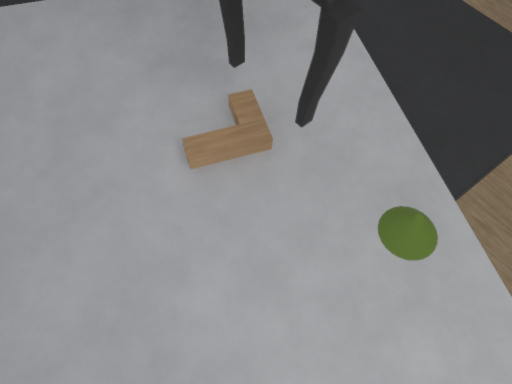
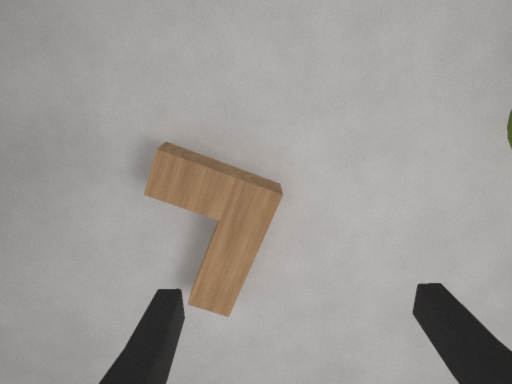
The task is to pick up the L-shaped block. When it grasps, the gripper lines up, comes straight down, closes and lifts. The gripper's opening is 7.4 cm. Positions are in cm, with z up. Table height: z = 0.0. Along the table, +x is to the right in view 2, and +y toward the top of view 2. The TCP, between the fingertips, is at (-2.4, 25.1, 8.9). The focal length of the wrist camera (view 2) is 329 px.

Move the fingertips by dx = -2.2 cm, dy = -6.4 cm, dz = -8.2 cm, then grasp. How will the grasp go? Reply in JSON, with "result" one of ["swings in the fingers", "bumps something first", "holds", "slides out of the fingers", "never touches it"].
{"result": "holds"}

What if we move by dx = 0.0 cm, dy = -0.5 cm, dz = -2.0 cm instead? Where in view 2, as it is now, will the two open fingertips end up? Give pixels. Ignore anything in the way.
(194, 279) and (388, 275)

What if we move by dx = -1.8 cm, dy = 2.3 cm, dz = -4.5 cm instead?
(158, 189) and (333, 185)

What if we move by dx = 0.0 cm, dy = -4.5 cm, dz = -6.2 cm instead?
(212, 295) and (348, 292)

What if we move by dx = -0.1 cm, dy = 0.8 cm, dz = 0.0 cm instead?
(178, 283) and (416, 278)

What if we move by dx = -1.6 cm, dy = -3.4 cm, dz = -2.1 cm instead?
(162, 336) and (339, 332)

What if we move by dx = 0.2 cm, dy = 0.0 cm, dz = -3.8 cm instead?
(206, 245) and (379, 241)

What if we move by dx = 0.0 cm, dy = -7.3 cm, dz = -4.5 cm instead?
(211, 360) and (352, 357)
